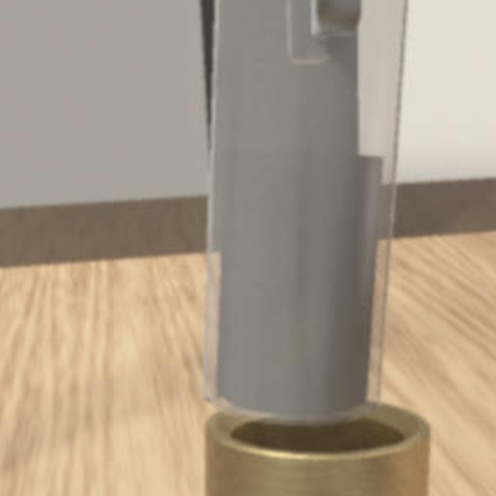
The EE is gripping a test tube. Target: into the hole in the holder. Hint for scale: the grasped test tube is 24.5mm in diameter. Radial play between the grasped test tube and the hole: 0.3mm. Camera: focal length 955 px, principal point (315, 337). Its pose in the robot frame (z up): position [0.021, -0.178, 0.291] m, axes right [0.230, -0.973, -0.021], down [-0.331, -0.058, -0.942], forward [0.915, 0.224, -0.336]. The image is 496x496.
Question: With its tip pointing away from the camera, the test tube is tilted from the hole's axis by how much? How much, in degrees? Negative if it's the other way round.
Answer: 0

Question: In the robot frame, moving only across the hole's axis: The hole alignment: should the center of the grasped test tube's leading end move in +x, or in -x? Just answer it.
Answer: +x

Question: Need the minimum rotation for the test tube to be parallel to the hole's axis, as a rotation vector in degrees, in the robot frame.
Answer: [-2, 0, 0]

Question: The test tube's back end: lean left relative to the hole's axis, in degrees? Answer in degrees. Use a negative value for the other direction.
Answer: -2

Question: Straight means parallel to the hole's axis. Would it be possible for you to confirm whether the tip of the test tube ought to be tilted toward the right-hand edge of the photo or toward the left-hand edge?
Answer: It ought to be tilted toward the right-hand edge.

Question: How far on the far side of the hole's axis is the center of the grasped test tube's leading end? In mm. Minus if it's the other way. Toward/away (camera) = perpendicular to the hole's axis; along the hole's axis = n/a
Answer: -4

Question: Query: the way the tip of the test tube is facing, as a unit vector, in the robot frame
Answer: [-0.17, 0.04, -0.98]

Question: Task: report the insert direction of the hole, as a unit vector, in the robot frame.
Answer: [-0.16, 0.00, -0.99]

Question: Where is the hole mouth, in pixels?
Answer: (317, 422)

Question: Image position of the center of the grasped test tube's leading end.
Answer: (291, 403)

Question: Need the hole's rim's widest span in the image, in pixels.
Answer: 175 px

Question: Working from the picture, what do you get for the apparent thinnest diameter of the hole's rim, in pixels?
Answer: 47 px

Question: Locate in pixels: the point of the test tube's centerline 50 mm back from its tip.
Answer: (310, 25)

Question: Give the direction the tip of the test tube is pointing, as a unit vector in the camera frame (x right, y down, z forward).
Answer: [-0.06, 0.98, 0.18]

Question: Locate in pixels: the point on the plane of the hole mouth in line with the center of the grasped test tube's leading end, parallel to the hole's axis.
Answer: (290, 430)

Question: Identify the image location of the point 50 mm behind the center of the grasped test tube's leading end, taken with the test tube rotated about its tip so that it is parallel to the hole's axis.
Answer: (295, 24)

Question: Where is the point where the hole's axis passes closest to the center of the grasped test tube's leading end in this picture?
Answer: (318, 395)
